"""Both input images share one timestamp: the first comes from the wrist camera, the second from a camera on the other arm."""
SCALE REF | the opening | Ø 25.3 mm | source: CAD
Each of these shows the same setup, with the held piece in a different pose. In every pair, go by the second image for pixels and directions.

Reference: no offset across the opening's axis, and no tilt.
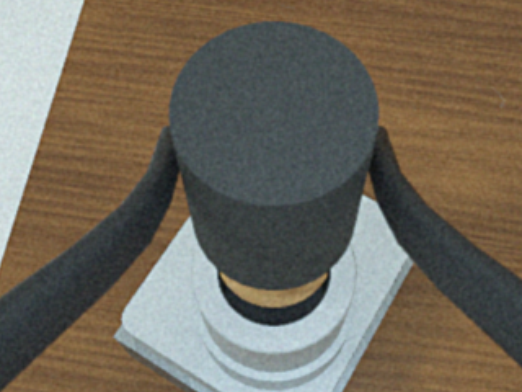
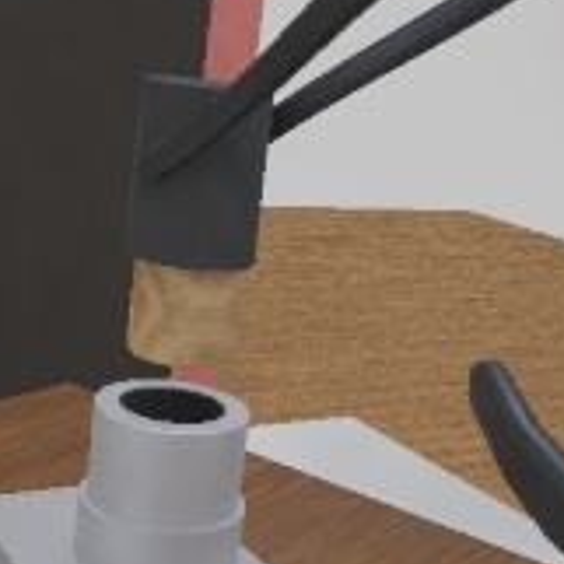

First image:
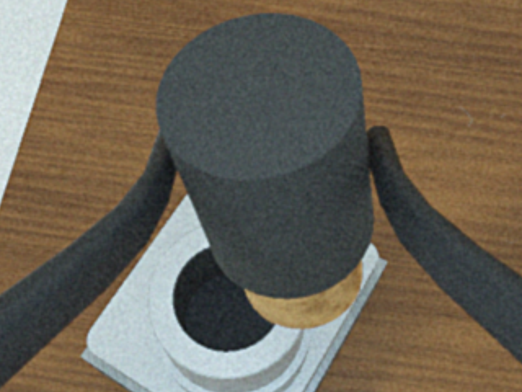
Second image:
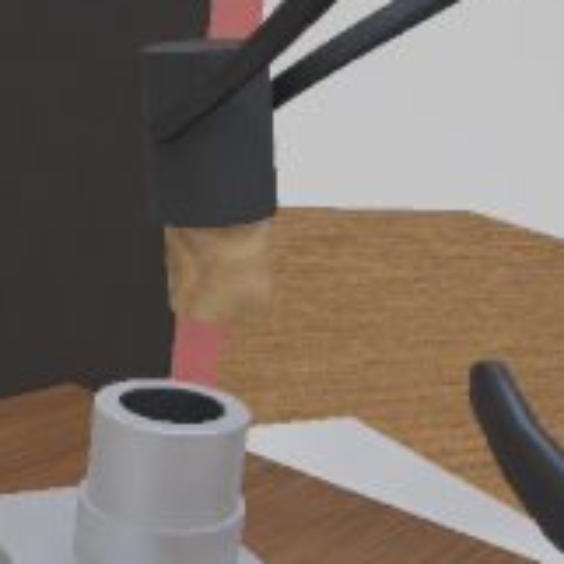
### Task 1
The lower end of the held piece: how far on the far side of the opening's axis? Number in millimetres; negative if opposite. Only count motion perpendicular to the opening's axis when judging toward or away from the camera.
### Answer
15
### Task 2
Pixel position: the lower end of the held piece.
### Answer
(220, 306)
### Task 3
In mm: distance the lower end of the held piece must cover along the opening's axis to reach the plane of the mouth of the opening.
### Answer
22 mm

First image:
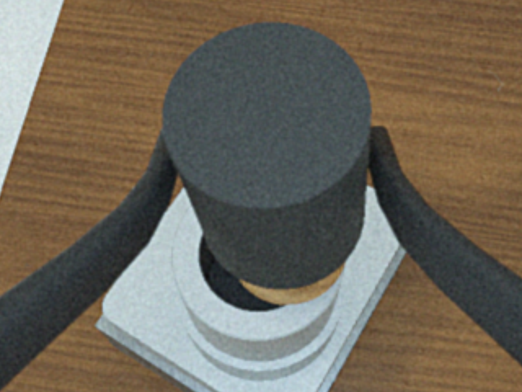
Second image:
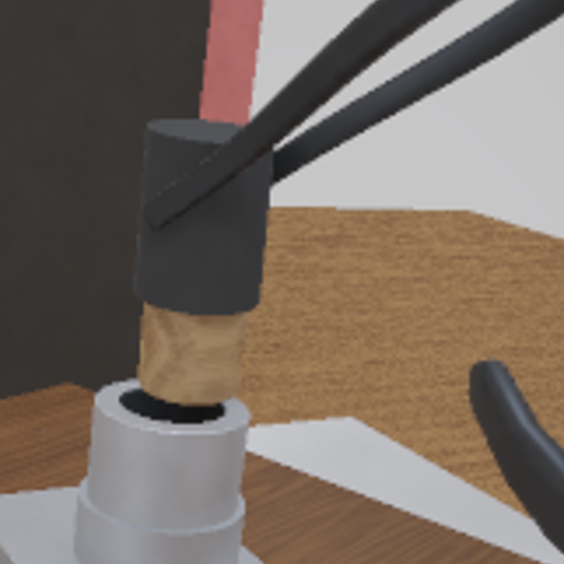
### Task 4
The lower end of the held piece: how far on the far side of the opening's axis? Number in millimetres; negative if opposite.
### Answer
6
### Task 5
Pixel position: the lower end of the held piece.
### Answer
(188, 385)
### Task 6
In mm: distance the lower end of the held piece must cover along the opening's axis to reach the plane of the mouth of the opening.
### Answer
3 mm
